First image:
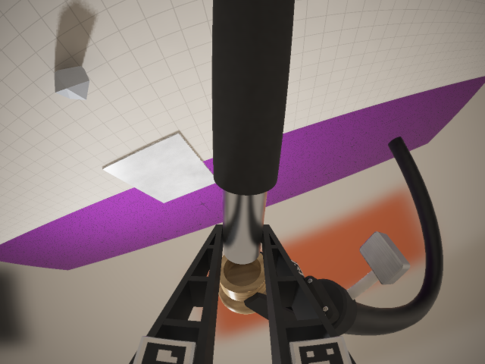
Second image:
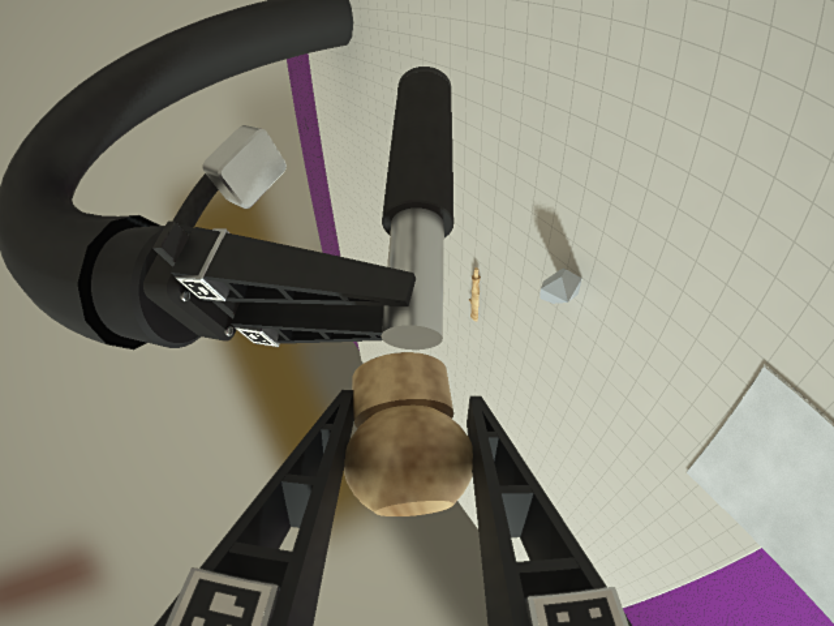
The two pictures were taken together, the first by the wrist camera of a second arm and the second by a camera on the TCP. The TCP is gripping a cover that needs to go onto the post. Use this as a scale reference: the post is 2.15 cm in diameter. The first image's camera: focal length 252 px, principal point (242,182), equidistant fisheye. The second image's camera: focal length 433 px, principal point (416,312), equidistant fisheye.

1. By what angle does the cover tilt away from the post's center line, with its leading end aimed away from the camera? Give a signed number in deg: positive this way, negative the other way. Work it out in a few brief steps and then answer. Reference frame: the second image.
If it were straight, the cover would be seen about 72° from end-on
It's seen about 62° from end-on
Its tail end leans 72 - 62 = 10° toward the camera, so its leading end points away from the camera
Answer: 10

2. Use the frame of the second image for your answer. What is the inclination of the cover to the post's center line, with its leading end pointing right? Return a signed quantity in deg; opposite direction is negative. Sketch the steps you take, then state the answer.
Leading end at (399,376)
30 mm back along its center line: (409,461)
If it were straight, that would be at (394,465)
The difference has a component of 13.9 px right
At about 3.21 px/mm, that's 13.9 / 3.21 = 4.3 mm
Its tail end leans asin(4.3 / 30) = 8° that way, so its leading end points left
Answer: -8

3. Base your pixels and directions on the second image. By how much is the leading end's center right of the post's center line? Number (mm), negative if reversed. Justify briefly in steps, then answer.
Leading end at (399,376), post at (412,338)
Gap along the axis ≈ 14.1 mm
Pushed straight on, it lands at (402,338)
Its miss has a component of 10.0 px left
Scale that way ≈ 2.86 px/mm
Offset = 10.0 / 2.86 = 3.5 mm
Answer: -3.5
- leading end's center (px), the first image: (242,269)
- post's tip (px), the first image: (241,249)
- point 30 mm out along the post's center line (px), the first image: (240,278)
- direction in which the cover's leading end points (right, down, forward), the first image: [-0.08, -0.71, -0.69]
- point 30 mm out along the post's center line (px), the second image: (407,422)
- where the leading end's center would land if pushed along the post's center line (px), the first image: (243,254)

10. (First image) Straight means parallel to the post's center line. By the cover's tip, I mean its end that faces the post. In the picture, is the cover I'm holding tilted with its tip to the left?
Yes
